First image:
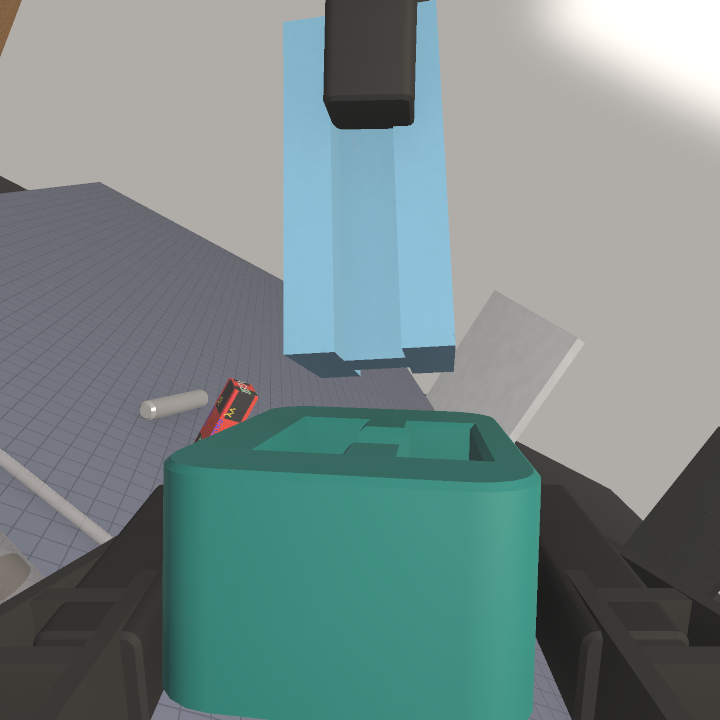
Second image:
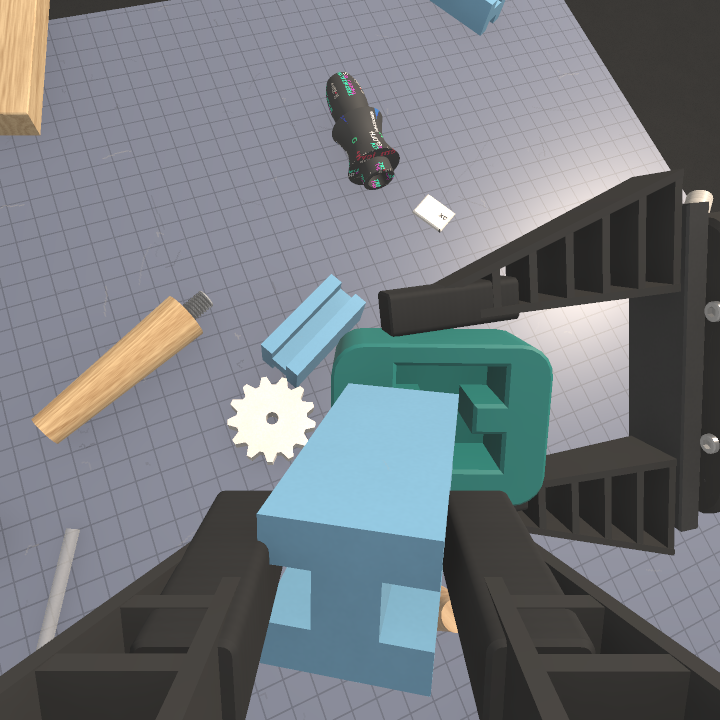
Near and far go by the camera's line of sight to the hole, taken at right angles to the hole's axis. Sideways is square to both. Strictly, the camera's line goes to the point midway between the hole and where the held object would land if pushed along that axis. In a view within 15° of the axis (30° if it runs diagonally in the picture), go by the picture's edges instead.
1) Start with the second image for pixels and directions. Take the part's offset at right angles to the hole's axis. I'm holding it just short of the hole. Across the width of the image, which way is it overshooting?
To the left.
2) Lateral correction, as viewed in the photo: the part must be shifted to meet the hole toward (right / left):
Right
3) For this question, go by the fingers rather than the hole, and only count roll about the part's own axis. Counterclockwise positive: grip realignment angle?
+2°
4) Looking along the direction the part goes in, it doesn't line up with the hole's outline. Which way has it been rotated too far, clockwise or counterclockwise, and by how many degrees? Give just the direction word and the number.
clockwise 2
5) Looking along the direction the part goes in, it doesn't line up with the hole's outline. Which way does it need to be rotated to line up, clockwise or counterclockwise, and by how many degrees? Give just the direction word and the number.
counterclockwise 2
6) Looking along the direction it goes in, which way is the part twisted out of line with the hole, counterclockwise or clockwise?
It's twisted 2° clockwise out of line.
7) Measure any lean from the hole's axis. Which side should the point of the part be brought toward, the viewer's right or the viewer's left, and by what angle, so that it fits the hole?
The viewer's left, 13°
